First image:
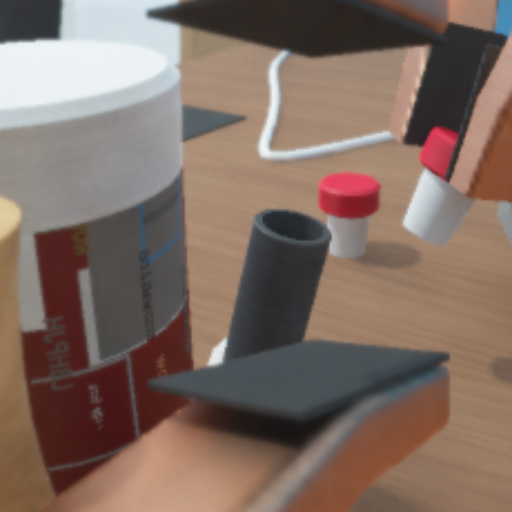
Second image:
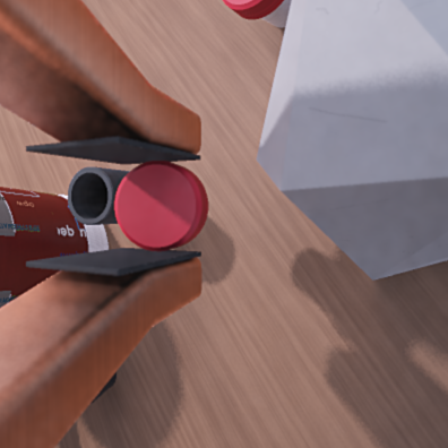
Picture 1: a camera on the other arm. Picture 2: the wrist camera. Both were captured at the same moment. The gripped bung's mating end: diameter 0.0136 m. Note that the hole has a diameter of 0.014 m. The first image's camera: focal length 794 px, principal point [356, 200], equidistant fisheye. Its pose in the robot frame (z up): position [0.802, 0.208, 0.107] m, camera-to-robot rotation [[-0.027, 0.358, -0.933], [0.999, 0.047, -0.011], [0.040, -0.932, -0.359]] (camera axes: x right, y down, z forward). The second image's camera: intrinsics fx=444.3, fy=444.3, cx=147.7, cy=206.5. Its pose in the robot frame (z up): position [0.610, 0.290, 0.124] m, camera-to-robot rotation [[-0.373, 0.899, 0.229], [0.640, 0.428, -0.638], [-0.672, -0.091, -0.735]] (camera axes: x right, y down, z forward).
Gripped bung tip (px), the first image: [425, 233]
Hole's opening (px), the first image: [293, 225]
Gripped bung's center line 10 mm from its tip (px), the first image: [444, 196]
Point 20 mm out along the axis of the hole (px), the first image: [315, 140]
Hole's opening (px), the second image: [89, 195]
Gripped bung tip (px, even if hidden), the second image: [183, 206]
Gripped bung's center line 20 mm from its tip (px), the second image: [160, 205]
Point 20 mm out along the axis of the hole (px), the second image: [40, 194]
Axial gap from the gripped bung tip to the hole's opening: 1.3 mm
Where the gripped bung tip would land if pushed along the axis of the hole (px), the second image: [186, 206]
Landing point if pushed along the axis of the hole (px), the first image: [423, 238]

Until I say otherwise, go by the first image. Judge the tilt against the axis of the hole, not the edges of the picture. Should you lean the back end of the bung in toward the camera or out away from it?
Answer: toward

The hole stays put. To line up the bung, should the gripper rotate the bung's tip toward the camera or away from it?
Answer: Rotate the tip 6.6° away from the camera.

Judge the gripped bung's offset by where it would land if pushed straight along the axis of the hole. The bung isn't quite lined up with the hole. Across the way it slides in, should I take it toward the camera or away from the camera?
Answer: toward

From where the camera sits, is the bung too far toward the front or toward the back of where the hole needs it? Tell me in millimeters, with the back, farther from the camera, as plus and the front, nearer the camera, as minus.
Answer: +13.9 mm

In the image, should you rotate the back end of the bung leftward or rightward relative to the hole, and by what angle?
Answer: Leftward, 10.2°

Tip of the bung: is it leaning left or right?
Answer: Left.
